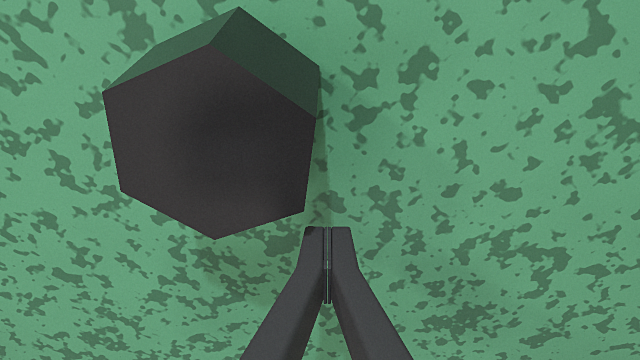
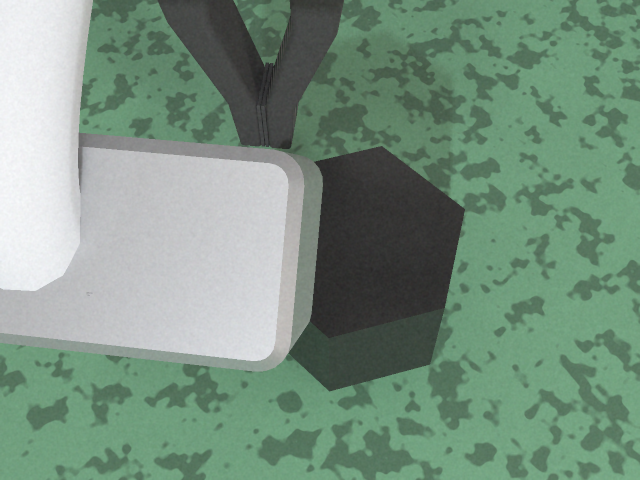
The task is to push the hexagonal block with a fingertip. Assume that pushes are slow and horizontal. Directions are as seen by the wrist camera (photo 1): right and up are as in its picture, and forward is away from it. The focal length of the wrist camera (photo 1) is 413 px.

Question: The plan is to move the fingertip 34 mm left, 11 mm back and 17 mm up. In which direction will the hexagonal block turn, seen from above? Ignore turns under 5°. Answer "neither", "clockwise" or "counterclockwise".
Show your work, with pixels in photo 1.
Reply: The push goes from (327, 244) to (226, 199).
In photo 1, it goes mostly left.
The center of mass is at (226, 124). Projected to the push's height, it's at (221, 135).
The push's line passes below the center of mass.
Pushing left, below the center of mass, turns it clockwise.
Answer: clockwise
